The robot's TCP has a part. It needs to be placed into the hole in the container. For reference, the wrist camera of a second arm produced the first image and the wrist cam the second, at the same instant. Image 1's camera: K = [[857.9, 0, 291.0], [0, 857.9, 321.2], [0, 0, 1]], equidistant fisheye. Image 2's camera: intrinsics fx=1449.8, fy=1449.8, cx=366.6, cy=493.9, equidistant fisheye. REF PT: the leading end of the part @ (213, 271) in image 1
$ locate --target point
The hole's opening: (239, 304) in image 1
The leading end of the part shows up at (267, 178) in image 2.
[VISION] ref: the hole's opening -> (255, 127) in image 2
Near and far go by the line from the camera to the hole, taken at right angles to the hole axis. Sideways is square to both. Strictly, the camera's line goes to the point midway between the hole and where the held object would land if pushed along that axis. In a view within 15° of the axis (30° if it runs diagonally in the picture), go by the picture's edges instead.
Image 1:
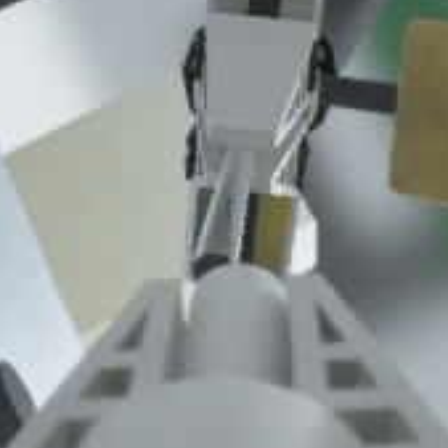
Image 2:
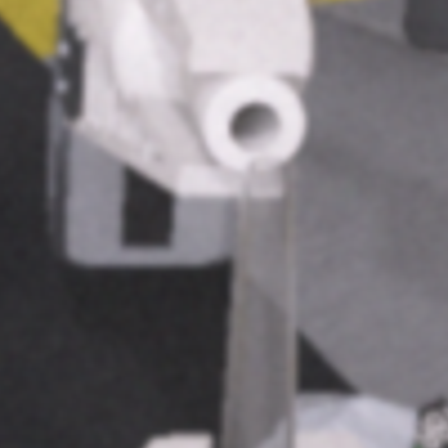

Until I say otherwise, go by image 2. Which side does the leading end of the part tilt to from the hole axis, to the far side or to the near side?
Far side
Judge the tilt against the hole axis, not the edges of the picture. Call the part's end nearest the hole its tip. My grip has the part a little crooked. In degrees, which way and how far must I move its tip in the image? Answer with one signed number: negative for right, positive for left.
9°
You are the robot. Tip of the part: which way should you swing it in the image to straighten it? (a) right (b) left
b
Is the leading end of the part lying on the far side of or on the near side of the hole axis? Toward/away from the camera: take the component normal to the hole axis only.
Far side
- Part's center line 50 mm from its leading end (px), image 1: (231, 194)
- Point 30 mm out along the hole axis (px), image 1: (247, 215)
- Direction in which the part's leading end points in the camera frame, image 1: [0.01, 0.38, -0.92]
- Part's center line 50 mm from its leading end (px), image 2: (262, 336)
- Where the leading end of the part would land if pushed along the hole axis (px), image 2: (256, 157)
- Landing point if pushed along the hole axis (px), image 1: (209, 301)
